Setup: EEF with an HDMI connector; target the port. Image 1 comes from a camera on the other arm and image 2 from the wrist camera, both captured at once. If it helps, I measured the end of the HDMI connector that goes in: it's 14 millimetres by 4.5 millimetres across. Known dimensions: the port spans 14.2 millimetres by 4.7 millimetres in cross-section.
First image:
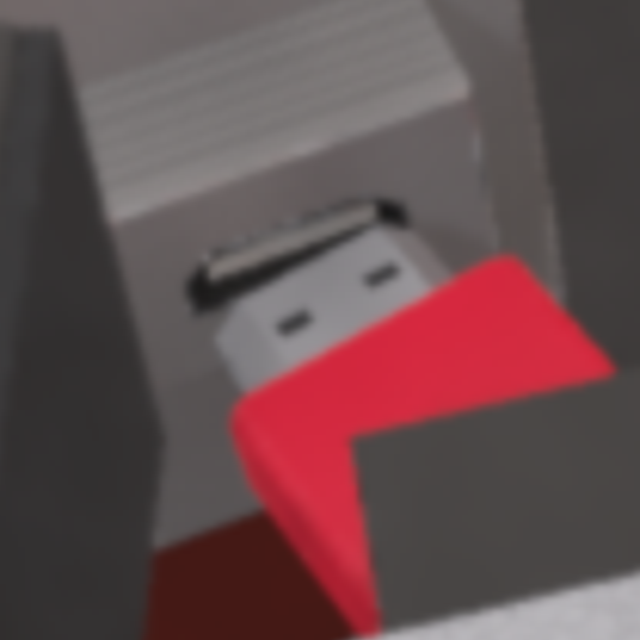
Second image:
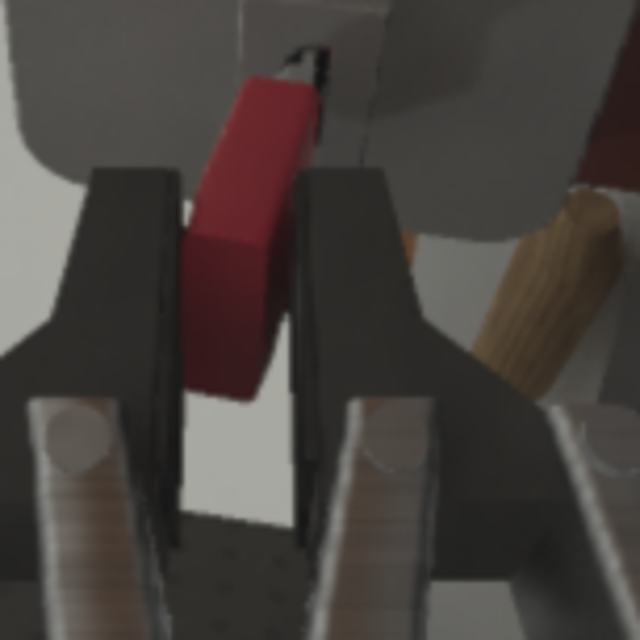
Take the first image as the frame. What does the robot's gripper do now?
Swing the HDMI connector's back end 9.8 deg to the left and 3.4 deg away from the viewer, pivoting on its tip. Twist it 2.6 deg clockwise, as seen from its back end. Move the HDMI connector 1 mm away from the viewer. Then guide it straight in.
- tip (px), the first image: (315, 286)
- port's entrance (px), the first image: (296, 250)
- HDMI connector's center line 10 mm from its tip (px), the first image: (389, 378)
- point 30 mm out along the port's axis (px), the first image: (459, 599)
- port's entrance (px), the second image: (303, 95)
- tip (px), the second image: (291, 118)
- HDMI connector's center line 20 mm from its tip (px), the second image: (256, 218)
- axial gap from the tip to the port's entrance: 4 mm
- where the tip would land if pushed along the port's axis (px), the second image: (295, 94)
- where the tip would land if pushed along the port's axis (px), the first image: (293, 239)
